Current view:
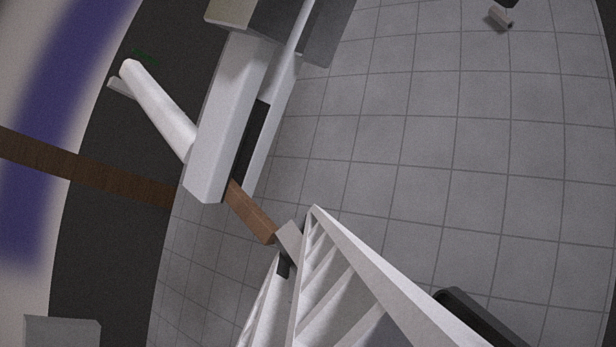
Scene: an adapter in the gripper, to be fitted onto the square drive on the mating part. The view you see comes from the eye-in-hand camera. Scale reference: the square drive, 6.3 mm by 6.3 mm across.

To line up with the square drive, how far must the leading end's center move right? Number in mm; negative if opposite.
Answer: -6.8

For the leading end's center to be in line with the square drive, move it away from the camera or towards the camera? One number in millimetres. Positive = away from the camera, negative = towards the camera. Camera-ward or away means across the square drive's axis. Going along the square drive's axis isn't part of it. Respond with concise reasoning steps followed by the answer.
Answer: Leading end at (290, 228), square drive at (273, 238)
Gap along the axis ≈ 2.5 mm
Pushed straight on, it lands at (285, 224)
Its miss has a component of 2.1 px towards the camera
Scale that way ≈ 1.13 px/mm
Offset = 2.1 / 1.13 = 1.9 mm
So: 1.9

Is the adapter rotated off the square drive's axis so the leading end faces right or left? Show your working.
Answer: Leading end at (290, 228)
10 mm back along its center line: (305, 251)
If it were straight, that would be at (309, 247)
The difference has a component of 4.9 px left
At about 2.9 px/mm, that's 4.9 / 2.9 = 1.7 mm
Its rear end leans asin(1.7 / 10) = 10° that way, so its leading end points right
So: right

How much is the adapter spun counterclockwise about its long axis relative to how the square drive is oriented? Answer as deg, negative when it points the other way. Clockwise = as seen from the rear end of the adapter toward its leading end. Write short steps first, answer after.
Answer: Across its leading end, its midline runs from (275, 240) to (305, 216)
Matched to the square drive, that would run from (278, 241) to (302, 215)
So it's rolled about 18° clockwise
So: -18
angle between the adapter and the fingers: 52°
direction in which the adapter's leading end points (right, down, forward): [-0.55, -0.71, 0.45]
